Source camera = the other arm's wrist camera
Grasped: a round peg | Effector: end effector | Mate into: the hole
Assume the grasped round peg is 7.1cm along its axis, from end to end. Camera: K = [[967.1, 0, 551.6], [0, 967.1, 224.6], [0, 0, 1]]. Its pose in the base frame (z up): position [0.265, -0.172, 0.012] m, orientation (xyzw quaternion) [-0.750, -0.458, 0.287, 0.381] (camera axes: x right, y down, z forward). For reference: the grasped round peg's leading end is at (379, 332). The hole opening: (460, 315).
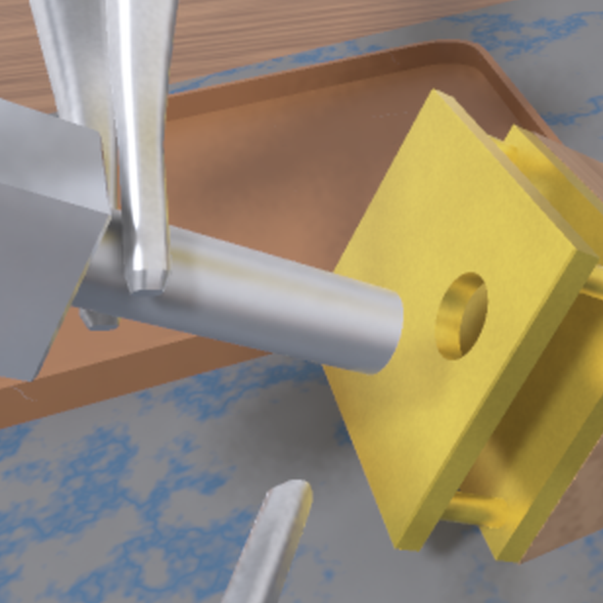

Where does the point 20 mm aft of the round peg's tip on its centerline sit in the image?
(245, 297)

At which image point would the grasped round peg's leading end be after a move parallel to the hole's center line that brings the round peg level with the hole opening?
(488, 360)

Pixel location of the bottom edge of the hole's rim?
(448, 360)

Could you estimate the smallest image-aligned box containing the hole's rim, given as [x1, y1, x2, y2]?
[434, 272, 488, 360]

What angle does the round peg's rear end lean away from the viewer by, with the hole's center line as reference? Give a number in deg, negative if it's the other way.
0

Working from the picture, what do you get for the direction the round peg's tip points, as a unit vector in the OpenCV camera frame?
[0.76, 0.29, 0.58]

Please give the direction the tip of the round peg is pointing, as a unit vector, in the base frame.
[0.00, 0.78, -0.62]

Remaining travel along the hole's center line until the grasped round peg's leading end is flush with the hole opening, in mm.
19.3 mm

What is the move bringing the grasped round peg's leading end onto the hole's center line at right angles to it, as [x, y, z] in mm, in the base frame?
[-12.5, 0.0, 0.0]

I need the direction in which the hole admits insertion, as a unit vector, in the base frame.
[0.00, 0.78, -0.62]

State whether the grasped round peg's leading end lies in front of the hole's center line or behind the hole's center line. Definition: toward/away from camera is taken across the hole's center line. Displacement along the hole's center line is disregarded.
in front

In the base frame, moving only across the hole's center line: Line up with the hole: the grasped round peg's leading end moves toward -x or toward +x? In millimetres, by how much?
12.5 mm -x
